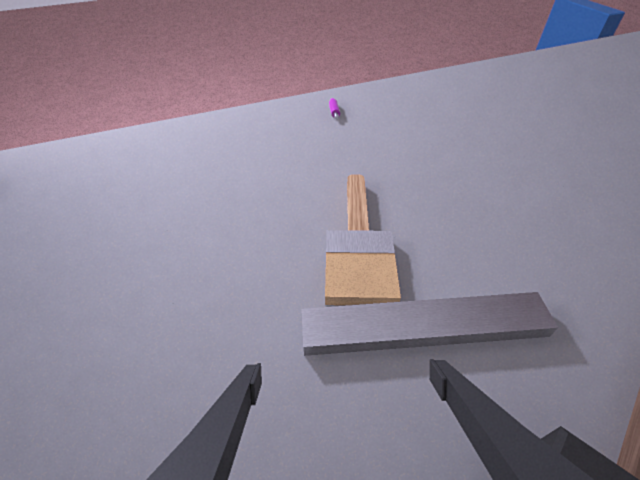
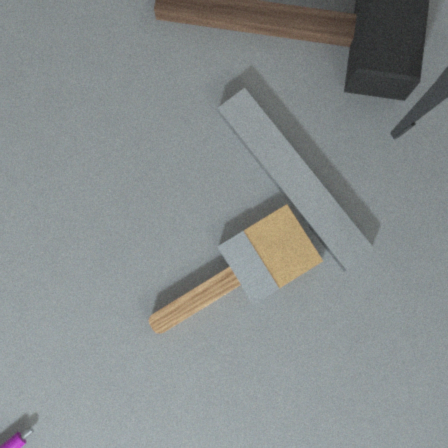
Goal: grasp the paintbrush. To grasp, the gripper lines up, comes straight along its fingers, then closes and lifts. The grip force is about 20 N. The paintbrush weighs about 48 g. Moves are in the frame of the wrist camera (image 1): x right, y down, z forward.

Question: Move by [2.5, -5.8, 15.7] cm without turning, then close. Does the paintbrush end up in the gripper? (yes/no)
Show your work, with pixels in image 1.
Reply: Open fingertips: [318, 244] and [404, 242]
Their height above the table: 0.8 cm
Way in: clear.
The fingers overlap it by 1.4 cm from their tips.
Width at the pads: 5.8 cm
Once gripped, the pads press on it head-on.
Weight: about 48 g
Center of mass: [359, 243]
The pads can hold that.
Answer: yes

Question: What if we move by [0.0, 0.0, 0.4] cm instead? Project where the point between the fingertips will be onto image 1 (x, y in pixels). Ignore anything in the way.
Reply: [344, 367]

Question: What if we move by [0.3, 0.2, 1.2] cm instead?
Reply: [349, 366]

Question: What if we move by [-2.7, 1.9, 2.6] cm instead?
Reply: [290, 388]

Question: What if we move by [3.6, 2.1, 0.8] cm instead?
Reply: [419, 408]
